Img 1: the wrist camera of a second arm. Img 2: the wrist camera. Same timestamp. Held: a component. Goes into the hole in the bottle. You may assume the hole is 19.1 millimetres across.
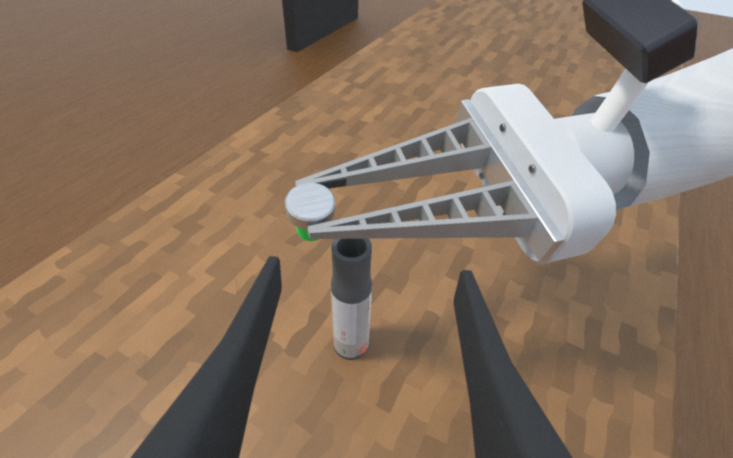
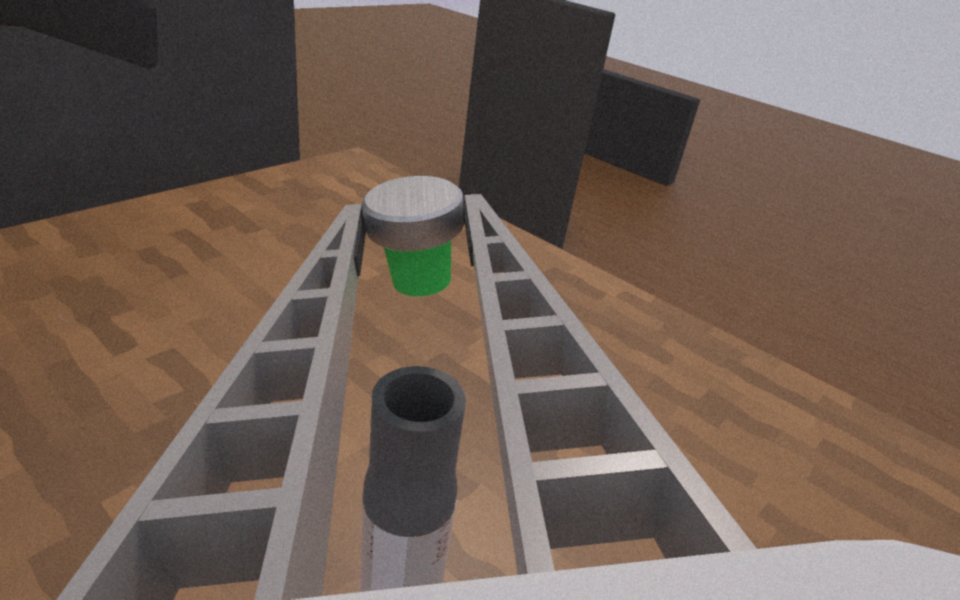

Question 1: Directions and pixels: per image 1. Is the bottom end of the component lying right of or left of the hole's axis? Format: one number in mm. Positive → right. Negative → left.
-23.6
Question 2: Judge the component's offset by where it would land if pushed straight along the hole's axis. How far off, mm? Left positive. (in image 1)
23.6 mm
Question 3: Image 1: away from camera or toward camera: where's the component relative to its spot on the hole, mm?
toward camera, 5.8 mm
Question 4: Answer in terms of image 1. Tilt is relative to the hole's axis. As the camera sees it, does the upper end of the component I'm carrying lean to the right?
Yes
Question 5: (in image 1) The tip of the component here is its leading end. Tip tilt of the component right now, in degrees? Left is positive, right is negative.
+2.3°
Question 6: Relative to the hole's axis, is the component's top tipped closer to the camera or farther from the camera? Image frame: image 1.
closer
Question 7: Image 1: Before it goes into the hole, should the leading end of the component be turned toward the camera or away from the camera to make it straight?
toward
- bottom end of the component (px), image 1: (311, 229)
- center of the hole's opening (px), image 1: (351, 246)
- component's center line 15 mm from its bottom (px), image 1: (310, 213)
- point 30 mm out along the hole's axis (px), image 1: (351, 210)
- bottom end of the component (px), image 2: (422, 280)
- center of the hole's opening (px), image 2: (419, 396)
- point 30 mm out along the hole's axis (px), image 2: (428, 305)
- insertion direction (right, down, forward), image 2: [-0.12, 0.82, 0.55]
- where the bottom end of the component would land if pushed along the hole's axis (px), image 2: (416, 341)
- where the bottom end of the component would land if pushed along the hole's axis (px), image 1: (313, 254)
